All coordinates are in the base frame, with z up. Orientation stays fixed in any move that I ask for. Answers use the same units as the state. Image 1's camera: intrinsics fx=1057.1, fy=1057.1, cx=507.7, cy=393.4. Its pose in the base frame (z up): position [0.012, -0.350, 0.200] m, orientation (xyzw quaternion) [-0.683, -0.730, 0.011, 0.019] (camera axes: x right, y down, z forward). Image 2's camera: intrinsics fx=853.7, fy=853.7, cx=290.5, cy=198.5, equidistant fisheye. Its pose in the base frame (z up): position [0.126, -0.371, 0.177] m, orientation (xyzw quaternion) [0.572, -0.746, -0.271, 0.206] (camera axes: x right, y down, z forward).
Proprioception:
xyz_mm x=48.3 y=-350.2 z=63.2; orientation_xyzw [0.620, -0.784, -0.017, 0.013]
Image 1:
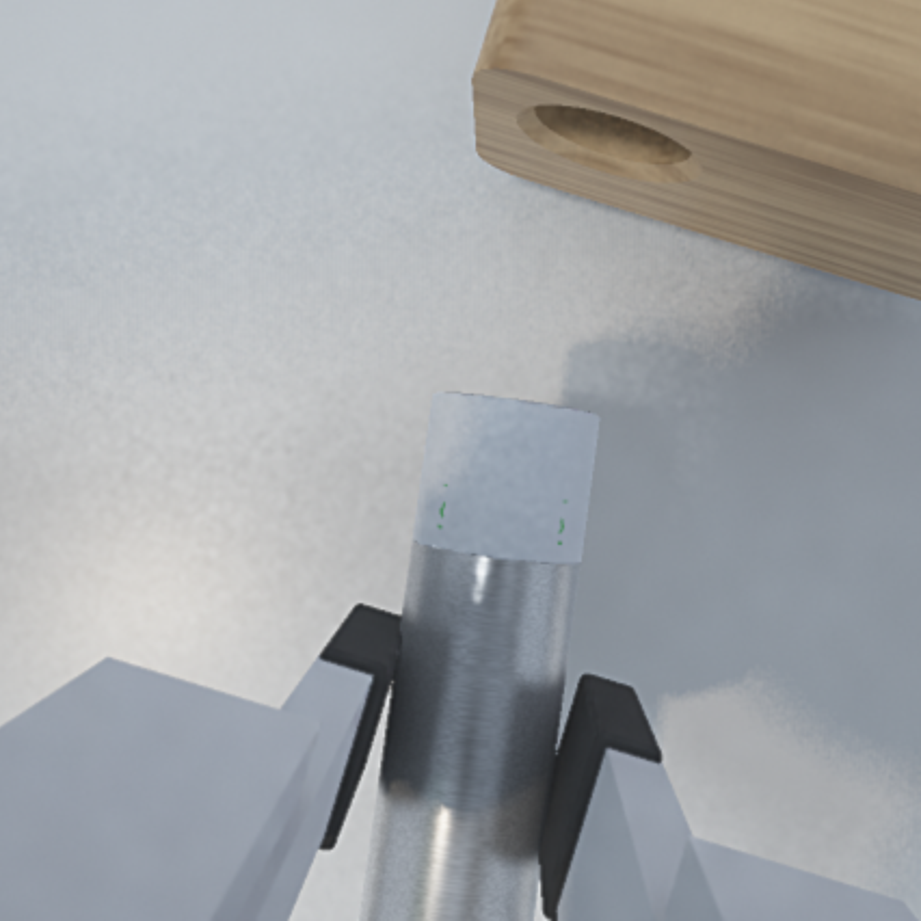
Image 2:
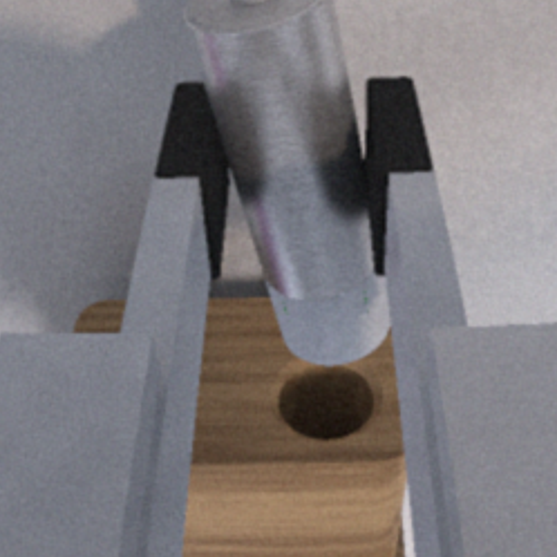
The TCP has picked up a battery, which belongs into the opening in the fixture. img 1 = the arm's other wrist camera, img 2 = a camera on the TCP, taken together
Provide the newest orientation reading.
[0.620, -0.784, -0.017, 0.013]
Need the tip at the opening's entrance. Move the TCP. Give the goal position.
x=12.1 y=-339.8 z=52.2
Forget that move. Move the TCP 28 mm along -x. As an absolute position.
x=20.3 y=-350.2 z=63.2
